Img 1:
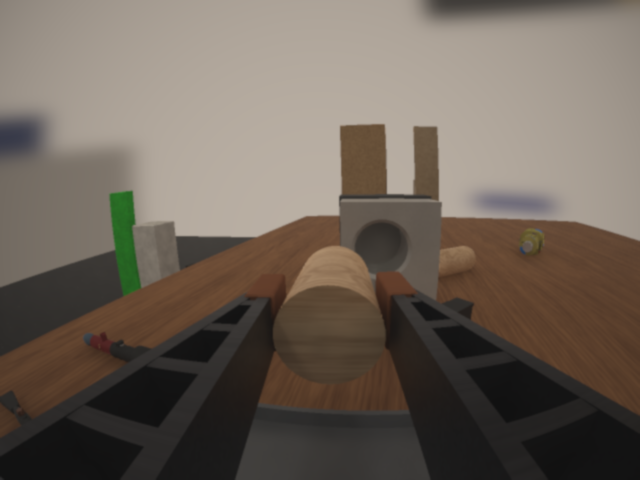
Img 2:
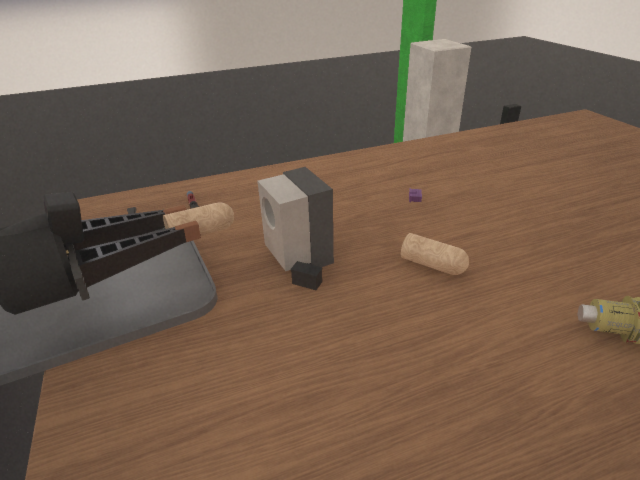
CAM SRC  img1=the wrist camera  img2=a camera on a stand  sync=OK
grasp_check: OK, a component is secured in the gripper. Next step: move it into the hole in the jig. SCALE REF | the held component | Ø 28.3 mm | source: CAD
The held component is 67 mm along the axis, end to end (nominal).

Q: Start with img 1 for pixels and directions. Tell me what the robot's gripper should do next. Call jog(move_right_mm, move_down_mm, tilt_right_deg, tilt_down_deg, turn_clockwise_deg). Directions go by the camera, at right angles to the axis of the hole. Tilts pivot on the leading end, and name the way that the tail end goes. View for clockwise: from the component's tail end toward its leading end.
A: jog(23.6, -3.6, -2, 2, 0)
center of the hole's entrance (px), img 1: [381, 250]
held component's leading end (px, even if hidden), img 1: [336, 271]
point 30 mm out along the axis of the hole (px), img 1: [387, 265]
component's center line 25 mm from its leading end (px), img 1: [334, 287]
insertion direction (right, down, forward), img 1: [0.11, -0.19, 0.98]
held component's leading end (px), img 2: [233, 213]
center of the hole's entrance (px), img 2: [268, 213]
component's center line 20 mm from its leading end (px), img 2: [214, 217]
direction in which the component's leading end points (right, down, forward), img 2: [0.87, -0.26, 0.42]
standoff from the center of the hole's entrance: 29.8 mm
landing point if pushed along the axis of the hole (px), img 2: [260, 205]
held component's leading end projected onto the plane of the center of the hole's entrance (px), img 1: [339, 255]
